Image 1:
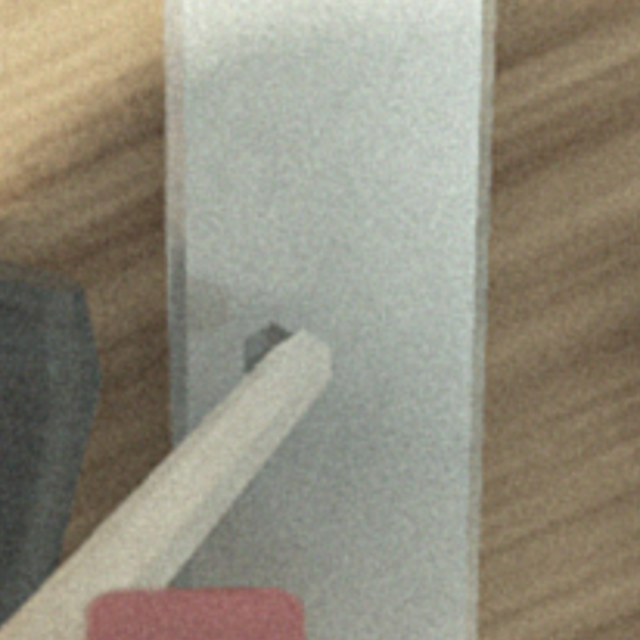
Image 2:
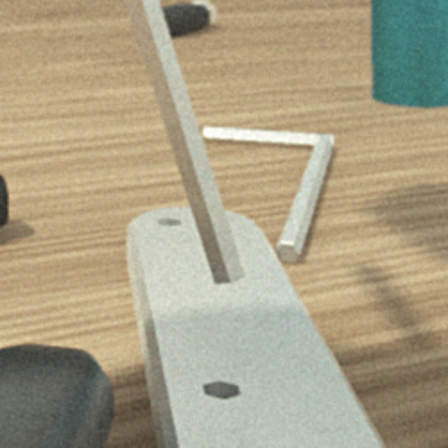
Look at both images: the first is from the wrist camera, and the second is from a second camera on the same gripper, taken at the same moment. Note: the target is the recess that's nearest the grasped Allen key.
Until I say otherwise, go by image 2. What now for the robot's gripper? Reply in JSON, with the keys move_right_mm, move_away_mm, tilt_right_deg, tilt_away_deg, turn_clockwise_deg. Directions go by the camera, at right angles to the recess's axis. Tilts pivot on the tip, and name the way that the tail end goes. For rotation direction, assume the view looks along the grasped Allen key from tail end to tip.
{"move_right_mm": -0.7, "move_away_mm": -2.5, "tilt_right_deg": 17, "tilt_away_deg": 3, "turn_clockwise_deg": -1}
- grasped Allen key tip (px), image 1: (304, 361)
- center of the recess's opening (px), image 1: (272, 355)
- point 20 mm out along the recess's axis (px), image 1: (300, 429)
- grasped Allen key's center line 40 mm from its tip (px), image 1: (123, 566)
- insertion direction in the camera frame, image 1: [-0.05, -0.27, 0.96]
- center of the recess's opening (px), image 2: (221, 390)
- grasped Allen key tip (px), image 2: (229, 278)
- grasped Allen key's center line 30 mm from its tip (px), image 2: (151, 30)
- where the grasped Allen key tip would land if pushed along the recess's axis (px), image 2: (228, 380)
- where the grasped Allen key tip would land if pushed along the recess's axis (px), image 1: (287, 321)
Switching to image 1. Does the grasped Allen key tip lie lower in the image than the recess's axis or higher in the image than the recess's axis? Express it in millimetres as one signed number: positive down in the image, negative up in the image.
-2.4
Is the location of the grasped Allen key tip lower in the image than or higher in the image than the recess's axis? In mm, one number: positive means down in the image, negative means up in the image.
-2.4
